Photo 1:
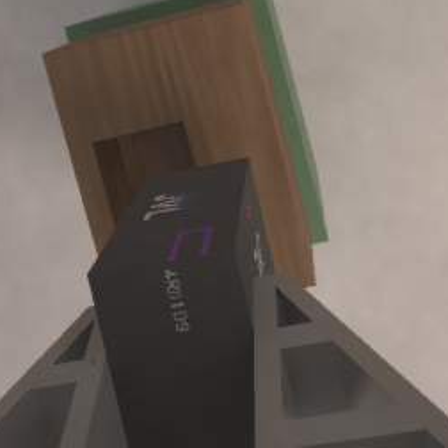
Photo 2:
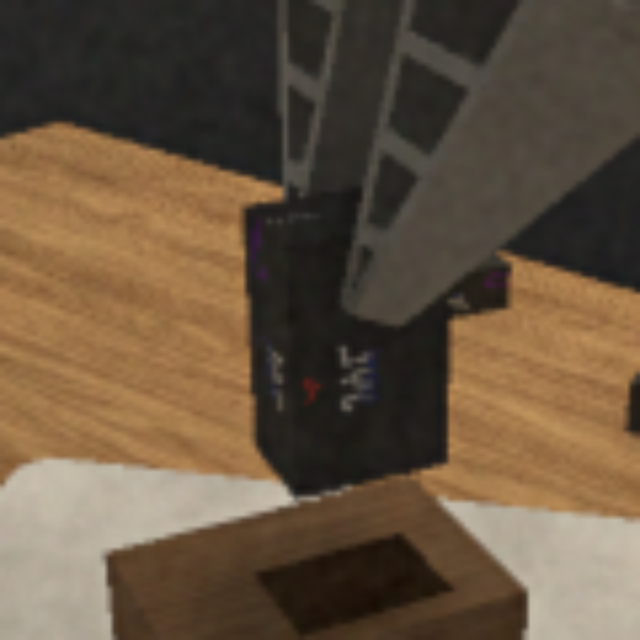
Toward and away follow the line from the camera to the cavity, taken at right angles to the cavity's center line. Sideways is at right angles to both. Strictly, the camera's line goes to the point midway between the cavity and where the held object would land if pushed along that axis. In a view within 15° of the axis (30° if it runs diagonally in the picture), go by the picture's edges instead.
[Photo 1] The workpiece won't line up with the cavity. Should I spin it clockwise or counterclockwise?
Spin it 1.8° counterclockwise.
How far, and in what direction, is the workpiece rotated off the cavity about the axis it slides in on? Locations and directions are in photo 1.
1.8 degrees clockwise
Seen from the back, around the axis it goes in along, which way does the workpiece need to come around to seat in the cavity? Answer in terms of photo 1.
Counterclockwise
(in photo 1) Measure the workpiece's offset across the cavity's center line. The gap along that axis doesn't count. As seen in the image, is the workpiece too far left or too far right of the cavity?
Too far right
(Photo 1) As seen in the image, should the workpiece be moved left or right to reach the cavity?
Left
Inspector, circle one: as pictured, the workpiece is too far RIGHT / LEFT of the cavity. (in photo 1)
Right
